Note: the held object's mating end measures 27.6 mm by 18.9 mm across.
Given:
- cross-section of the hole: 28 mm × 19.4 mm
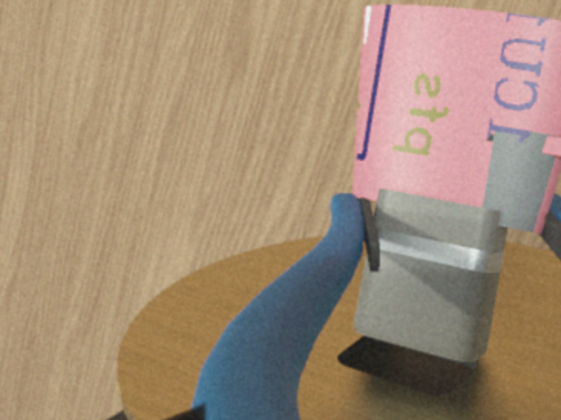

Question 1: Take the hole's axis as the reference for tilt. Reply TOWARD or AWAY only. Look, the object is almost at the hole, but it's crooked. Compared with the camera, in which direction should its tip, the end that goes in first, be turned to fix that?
AWAY
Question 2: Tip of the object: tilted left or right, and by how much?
Left by 10°
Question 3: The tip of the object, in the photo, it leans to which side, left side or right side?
left
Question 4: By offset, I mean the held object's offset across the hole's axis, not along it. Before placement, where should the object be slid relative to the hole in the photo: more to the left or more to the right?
It should be slid more to the left.
